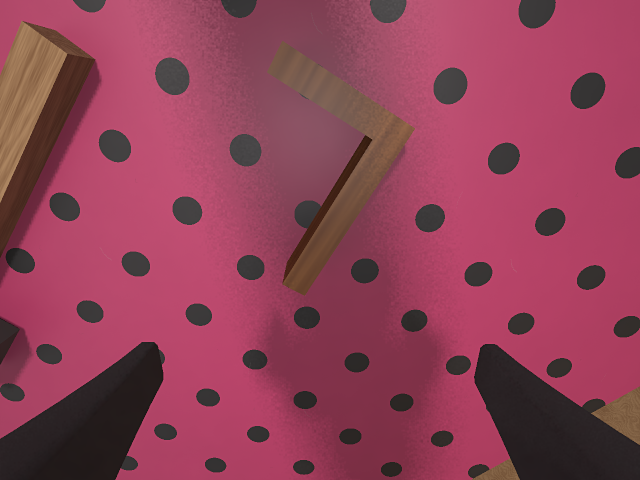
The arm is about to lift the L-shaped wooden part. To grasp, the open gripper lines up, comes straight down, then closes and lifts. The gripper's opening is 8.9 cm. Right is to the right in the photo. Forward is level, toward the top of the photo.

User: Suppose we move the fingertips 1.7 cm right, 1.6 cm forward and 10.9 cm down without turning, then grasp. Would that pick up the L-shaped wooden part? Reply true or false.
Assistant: true

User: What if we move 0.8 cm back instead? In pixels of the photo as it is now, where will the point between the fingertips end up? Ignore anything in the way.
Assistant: (319, 383)
